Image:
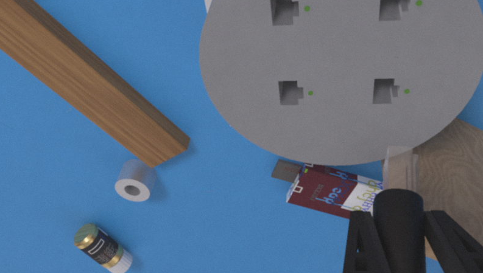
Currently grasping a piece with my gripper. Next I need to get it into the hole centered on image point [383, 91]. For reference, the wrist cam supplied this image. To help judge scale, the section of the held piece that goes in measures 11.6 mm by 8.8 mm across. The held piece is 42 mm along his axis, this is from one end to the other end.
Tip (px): (397, 157)
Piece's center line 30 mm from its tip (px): (397, 252)
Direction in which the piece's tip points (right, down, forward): [0.18, -0.80, 0.57]
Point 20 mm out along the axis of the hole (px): (387, 126)
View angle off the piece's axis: 55 deg
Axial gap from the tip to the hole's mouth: 48.2 mm
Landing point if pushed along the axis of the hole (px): (385, 61)
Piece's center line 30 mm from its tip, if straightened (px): (408, 243)
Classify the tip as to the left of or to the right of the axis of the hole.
Right
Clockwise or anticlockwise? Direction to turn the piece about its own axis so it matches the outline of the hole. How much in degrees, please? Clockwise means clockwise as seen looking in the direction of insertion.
Anticlockwise, 3 deg
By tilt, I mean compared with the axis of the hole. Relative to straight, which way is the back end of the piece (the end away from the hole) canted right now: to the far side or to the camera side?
Far side
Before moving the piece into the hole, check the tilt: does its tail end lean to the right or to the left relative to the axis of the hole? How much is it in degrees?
Left, 5 deg
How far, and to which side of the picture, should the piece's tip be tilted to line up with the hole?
5° to the left
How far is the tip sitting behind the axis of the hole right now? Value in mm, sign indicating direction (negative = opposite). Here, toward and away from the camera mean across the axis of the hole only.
-14.0
